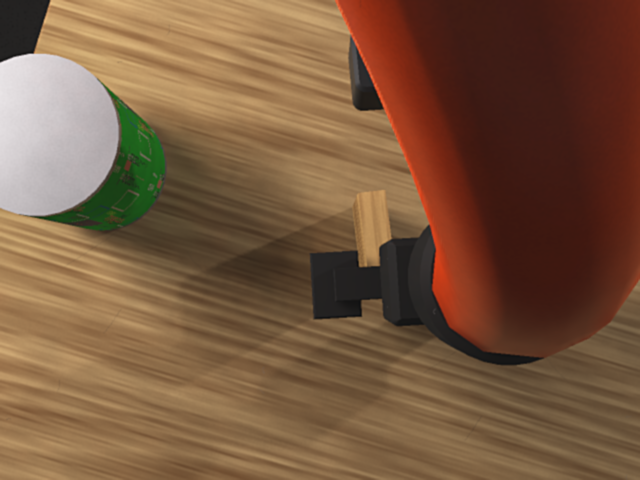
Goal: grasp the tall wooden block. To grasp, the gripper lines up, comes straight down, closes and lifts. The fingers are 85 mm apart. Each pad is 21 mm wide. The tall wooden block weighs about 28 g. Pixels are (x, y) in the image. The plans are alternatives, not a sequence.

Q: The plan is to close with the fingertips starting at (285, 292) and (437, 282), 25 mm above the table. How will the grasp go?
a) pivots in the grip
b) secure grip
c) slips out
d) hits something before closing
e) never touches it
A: b

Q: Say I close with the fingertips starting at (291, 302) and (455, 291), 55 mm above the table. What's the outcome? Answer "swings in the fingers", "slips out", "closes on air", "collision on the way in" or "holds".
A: slips out

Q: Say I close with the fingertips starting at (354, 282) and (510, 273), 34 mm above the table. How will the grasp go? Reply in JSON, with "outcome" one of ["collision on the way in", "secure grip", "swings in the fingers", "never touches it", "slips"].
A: {"outcome": "slips"}

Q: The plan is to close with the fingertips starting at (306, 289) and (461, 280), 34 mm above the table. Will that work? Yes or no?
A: Yes
